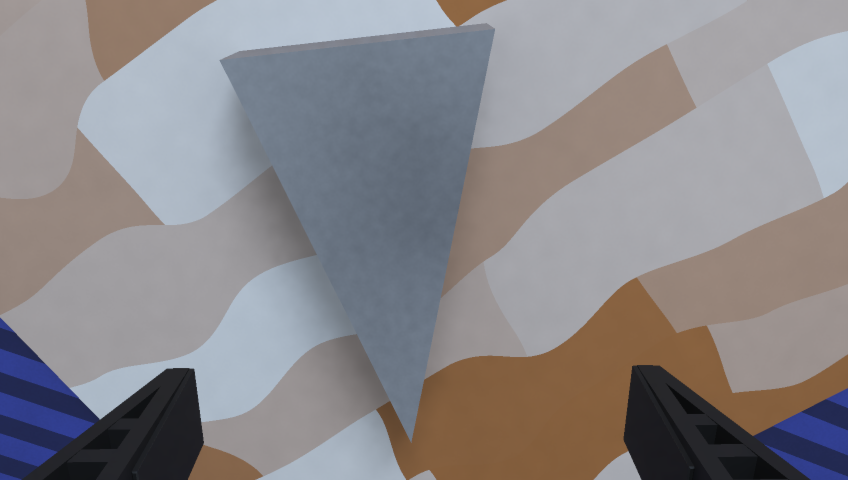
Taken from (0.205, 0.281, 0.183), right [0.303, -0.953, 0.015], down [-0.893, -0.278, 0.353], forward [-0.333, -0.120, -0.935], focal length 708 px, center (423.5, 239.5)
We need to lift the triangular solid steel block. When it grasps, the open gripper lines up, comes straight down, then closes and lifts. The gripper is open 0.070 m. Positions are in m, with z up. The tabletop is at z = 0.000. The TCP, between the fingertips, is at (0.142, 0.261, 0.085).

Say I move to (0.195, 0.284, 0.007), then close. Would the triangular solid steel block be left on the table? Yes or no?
Yes
